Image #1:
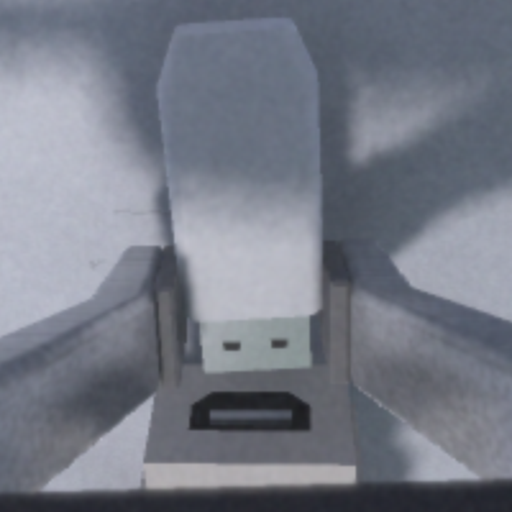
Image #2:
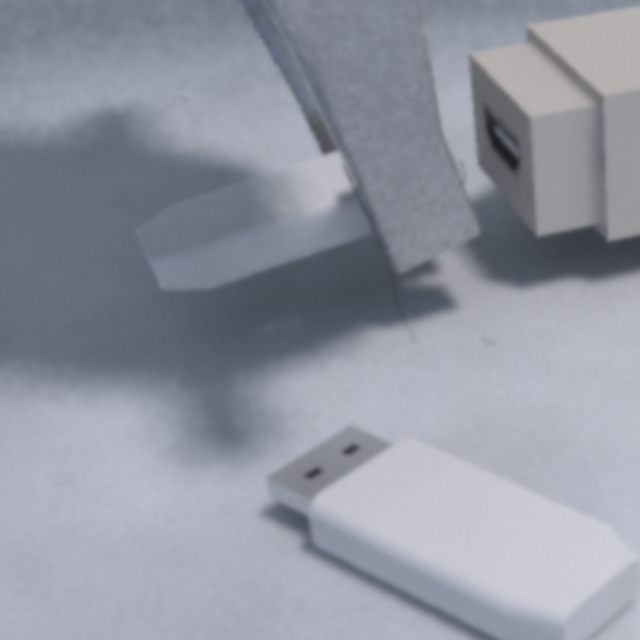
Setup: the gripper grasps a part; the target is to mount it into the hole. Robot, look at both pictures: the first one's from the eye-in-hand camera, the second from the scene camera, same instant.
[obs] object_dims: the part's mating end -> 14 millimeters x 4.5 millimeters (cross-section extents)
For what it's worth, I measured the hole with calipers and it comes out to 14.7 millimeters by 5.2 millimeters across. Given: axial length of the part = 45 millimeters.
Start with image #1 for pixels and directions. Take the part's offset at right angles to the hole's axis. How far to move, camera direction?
1.6 mm toward the camera.
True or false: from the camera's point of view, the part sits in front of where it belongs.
False
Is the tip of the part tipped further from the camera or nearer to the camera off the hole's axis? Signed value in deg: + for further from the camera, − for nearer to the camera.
-7
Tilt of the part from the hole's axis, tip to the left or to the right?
Right
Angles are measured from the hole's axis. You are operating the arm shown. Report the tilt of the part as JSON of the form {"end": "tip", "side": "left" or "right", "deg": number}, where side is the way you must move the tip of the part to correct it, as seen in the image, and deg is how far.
{"end": "tip", "side": "left", "deg": 2}
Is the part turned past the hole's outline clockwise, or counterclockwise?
counterclockwise
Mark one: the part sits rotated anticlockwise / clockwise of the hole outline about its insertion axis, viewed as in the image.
anticlockwise
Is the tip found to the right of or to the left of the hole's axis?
Right
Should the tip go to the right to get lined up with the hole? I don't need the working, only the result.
No
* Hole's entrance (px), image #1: (250, 410)
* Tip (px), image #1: (257, 360)
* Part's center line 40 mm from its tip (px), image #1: (236, 73)
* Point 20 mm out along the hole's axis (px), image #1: (245, 298)
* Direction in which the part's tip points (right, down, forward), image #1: [0.07, 0.91, 0.41]
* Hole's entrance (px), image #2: (502, 142)
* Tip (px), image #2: (450, 159)
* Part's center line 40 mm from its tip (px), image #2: (186, 247)
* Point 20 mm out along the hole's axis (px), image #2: (370, 167)
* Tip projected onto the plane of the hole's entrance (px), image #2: (500, 150)
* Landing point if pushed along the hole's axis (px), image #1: (258, 402)
